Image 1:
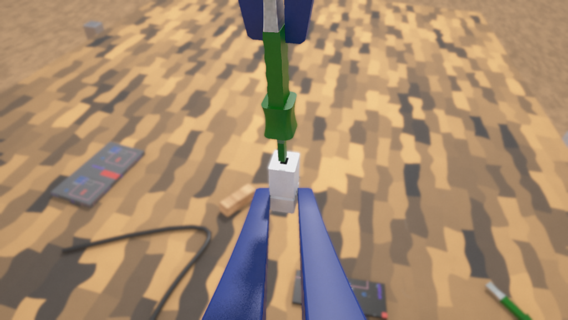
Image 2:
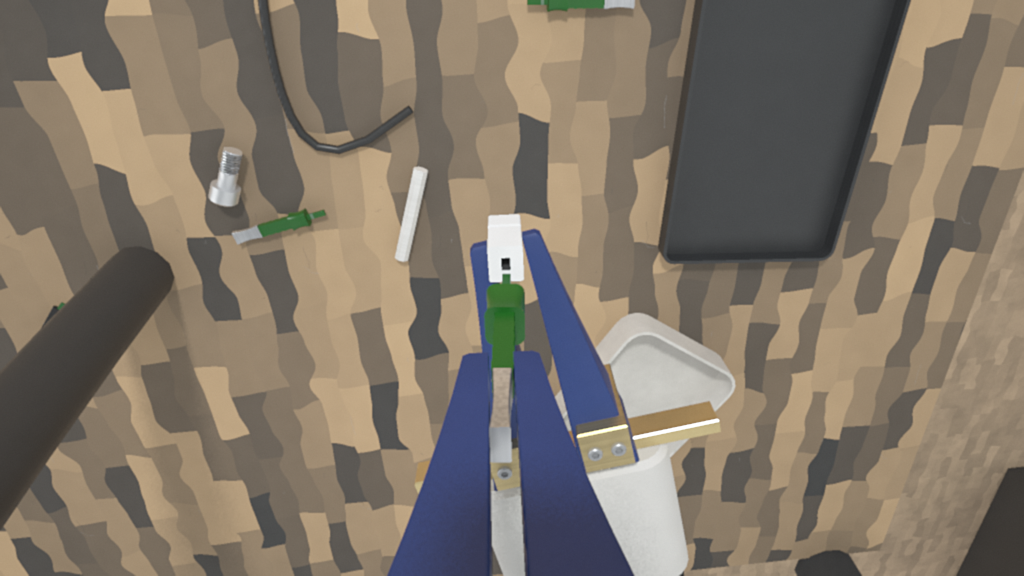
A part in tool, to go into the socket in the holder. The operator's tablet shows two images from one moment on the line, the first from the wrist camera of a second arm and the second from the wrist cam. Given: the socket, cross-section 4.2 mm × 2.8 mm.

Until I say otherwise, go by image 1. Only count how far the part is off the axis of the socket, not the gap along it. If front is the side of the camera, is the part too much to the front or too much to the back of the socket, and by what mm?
Too much to the front, 2.9 mm.
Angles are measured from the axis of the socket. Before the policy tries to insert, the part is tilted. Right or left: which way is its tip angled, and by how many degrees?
Right, 2 degrees
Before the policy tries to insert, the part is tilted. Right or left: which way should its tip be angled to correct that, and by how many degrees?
Left, 2 degrees
